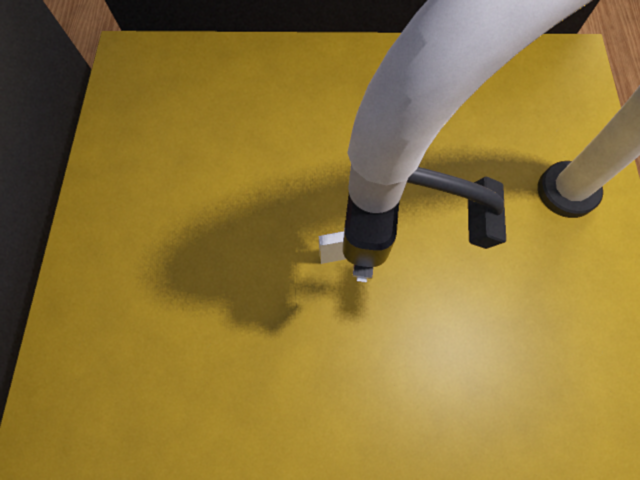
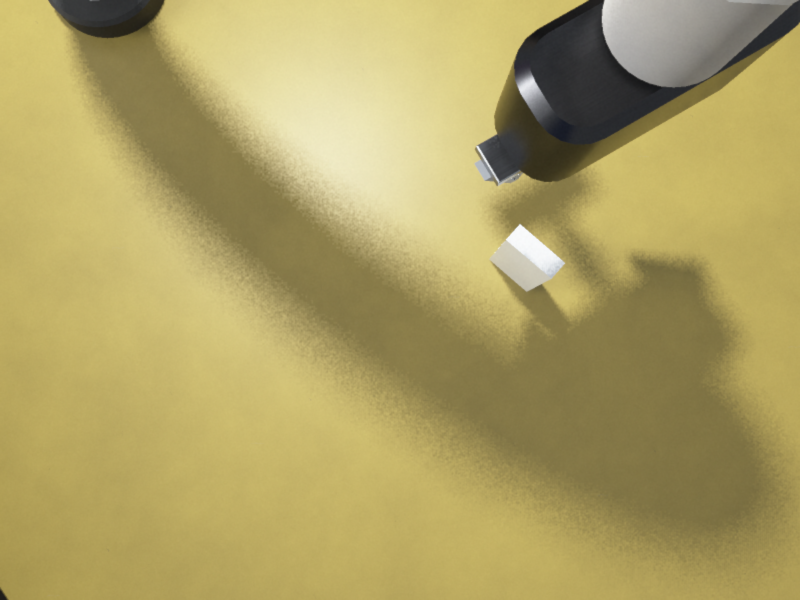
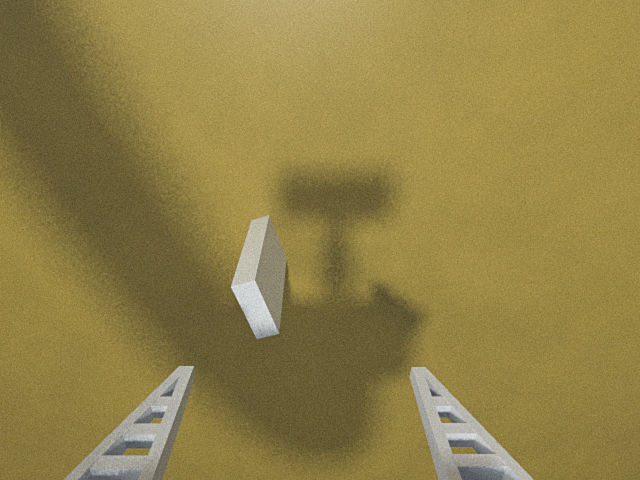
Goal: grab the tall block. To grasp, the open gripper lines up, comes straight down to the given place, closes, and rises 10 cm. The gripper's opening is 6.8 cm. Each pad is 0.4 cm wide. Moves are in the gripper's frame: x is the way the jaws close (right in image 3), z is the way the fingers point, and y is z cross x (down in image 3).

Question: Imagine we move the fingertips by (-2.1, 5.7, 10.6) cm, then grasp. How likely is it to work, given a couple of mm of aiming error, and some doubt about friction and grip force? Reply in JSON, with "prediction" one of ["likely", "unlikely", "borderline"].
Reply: {"prediction": "unlikely"}

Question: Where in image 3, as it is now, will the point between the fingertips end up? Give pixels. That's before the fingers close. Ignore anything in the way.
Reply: (271, 307)

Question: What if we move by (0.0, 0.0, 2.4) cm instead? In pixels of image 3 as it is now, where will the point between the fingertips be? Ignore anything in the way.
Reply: (304, 322)

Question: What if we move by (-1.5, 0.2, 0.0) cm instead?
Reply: (256, 375)
